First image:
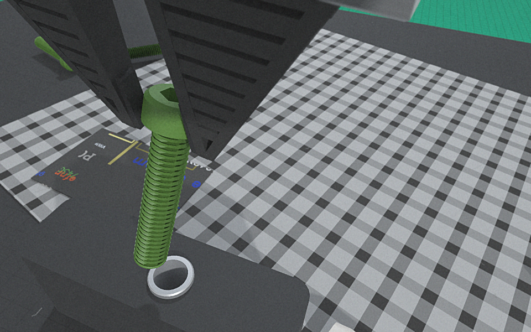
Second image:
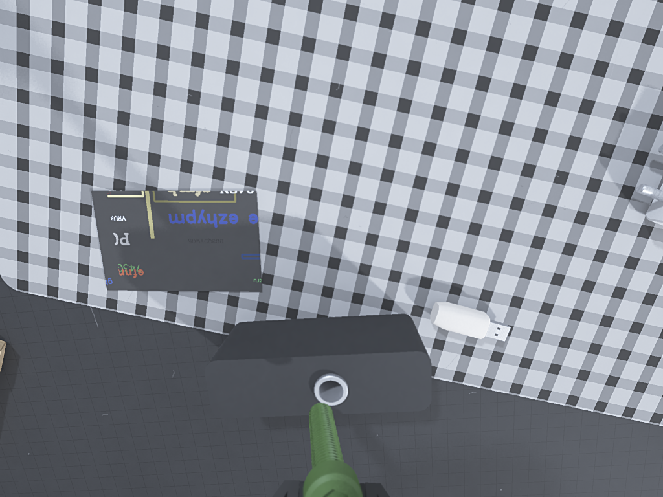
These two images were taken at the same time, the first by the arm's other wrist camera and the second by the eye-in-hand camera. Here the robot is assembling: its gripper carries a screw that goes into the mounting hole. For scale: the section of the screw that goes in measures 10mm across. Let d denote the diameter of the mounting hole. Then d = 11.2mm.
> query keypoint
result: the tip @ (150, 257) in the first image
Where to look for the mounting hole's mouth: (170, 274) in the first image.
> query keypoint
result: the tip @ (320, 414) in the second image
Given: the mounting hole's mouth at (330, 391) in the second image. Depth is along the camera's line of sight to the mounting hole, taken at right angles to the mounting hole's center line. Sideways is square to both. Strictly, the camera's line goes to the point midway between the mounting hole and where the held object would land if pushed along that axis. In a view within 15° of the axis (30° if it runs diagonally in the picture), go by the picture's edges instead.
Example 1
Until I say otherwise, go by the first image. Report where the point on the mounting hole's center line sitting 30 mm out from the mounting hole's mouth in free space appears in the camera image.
(156, 214)
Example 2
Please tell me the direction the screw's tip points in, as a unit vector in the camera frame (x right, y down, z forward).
[-0.28, 0.82, 0.49]
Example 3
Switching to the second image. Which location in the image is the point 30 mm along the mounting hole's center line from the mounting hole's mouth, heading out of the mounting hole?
(327, 444)
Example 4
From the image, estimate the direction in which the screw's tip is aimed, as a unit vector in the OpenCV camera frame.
[-0.10, 0.04, 0.99]
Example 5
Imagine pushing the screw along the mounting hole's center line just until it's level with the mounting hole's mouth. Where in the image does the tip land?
(322, 396)
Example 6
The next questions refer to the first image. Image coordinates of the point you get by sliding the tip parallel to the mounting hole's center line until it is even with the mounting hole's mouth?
(155, 276)
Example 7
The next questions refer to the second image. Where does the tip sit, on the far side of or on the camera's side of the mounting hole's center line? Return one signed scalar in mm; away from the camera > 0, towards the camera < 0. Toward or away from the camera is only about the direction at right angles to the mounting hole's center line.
3
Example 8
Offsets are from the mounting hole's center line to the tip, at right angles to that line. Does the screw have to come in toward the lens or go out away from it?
in
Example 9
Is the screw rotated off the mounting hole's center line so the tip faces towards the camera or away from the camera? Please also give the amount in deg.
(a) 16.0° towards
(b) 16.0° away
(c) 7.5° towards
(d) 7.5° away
b
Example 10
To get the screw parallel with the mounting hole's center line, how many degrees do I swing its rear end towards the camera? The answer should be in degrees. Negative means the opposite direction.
-16.0
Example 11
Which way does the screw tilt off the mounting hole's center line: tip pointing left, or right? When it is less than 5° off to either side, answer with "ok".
Left
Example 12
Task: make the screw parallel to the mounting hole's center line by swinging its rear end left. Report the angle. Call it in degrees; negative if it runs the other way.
6.5
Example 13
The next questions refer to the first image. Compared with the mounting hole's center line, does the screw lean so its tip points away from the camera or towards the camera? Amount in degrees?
Towards, 4.1°
